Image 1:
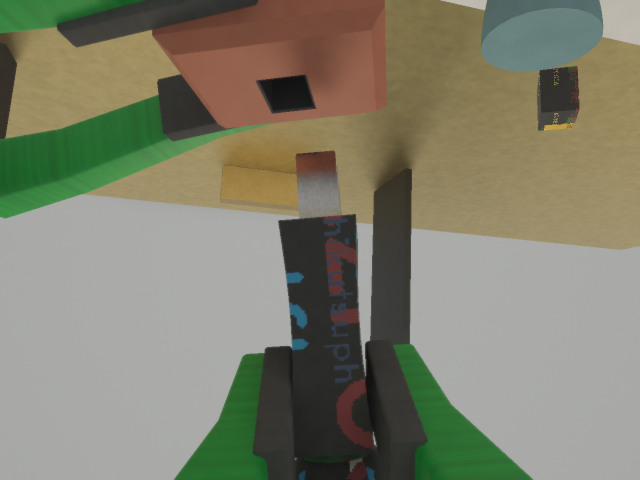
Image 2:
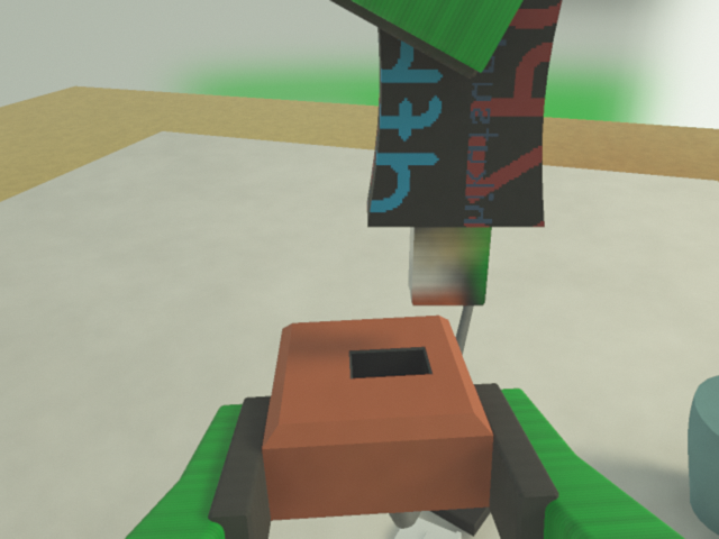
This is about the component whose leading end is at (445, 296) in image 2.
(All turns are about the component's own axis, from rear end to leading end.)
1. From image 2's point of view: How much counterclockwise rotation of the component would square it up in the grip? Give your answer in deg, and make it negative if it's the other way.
-5.7
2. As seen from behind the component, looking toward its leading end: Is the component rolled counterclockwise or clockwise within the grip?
counterclockwise
